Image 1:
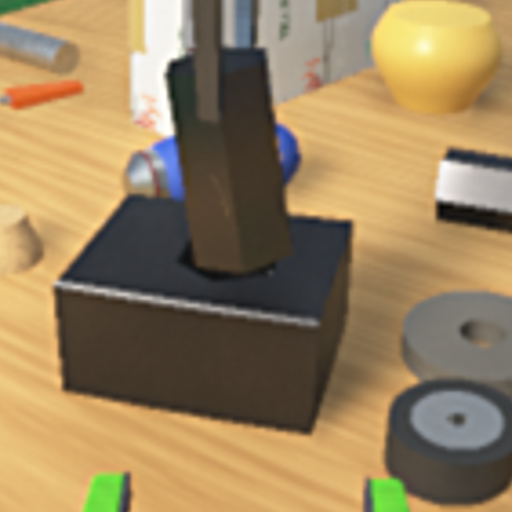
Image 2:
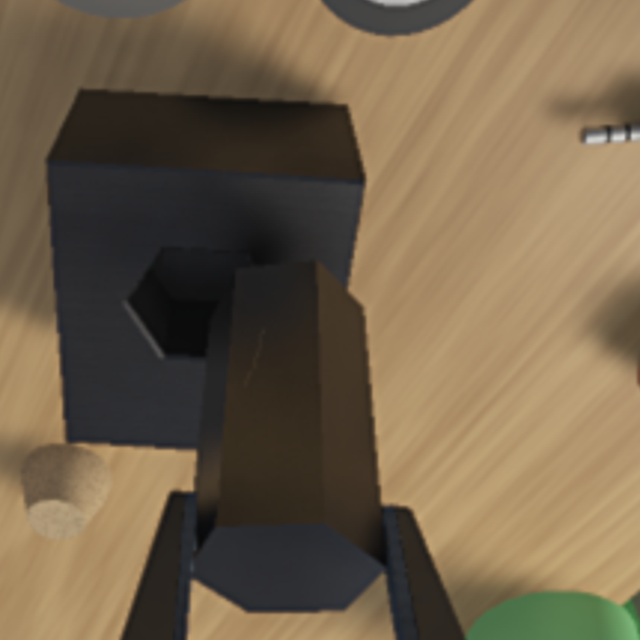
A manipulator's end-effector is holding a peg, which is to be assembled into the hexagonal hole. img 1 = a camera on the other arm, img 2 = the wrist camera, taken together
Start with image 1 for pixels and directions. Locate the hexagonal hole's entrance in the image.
[229, 253]
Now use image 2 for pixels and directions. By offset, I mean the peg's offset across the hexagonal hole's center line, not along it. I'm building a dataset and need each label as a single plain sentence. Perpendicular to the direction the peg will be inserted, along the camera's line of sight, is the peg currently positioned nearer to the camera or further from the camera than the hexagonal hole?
It is positioned nearer to the camera.
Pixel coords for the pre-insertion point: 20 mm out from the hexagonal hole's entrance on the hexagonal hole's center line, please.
[195, 379]
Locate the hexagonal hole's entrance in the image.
[202, 307]
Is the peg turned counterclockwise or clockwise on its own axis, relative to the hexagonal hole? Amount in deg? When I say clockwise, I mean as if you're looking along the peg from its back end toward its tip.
counterclockwise, 14°
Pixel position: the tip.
[286, 313]
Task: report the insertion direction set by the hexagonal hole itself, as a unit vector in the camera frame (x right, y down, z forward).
[0.05, -0.55, 0.84]
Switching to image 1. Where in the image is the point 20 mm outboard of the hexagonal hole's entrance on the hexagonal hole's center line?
[230, 182]
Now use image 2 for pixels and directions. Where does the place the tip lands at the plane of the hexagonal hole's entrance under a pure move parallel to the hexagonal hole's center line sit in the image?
[284, 279]
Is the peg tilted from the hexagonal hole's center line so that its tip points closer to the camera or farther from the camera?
closer
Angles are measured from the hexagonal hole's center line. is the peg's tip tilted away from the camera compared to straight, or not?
no
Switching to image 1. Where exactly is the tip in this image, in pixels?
[244, 248]
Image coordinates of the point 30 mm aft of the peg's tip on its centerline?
[226, 129]
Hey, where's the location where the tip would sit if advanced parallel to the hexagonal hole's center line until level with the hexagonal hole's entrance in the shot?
[244, 285]
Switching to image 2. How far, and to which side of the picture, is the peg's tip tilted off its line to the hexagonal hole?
2° to the right
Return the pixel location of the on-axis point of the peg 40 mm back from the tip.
[283, 528]
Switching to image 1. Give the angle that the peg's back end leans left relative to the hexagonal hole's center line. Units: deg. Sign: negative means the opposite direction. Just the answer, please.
9
